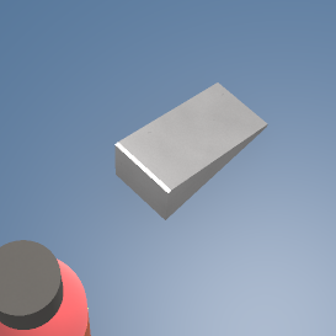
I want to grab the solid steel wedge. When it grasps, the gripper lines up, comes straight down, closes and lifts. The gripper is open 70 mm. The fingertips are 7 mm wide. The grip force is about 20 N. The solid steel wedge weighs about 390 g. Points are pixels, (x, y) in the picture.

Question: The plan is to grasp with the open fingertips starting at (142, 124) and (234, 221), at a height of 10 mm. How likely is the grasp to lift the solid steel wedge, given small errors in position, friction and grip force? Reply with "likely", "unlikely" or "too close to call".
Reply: likely
